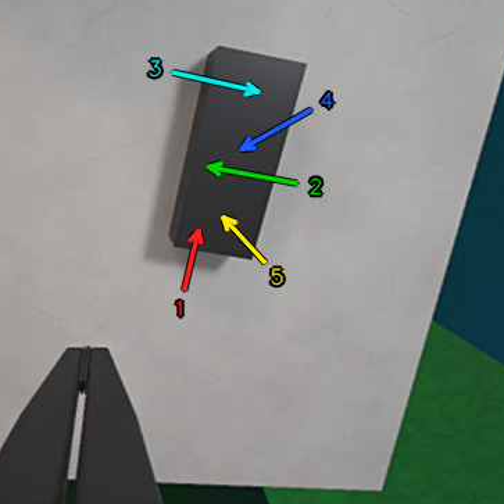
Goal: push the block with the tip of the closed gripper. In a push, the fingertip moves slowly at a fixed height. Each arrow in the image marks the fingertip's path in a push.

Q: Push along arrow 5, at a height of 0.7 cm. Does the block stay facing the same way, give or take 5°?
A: No.
